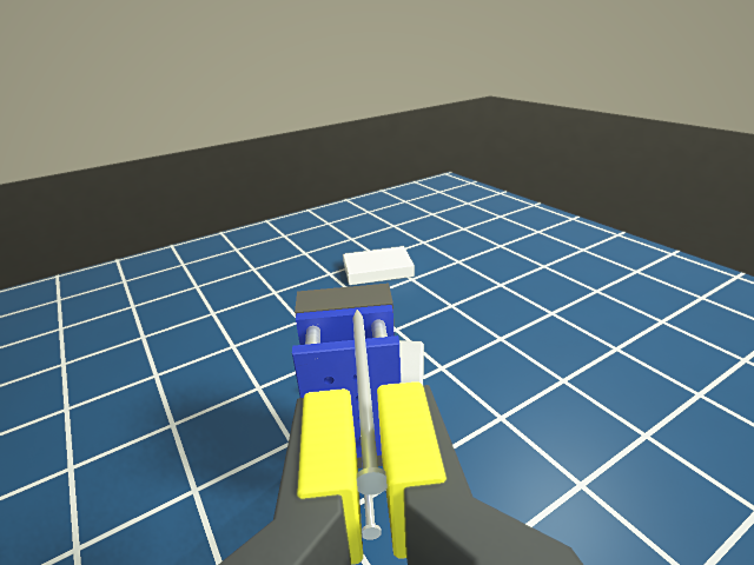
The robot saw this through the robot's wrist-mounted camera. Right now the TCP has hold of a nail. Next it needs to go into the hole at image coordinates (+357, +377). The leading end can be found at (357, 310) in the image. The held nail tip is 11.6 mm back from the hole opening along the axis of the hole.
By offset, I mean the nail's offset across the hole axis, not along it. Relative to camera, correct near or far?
Far
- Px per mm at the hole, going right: 3.1
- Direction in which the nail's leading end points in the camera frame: [-0.08, -0.49, 0.87]
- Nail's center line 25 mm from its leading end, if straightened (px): (362, 371)
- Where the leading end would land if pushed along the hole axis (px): (355, 288)
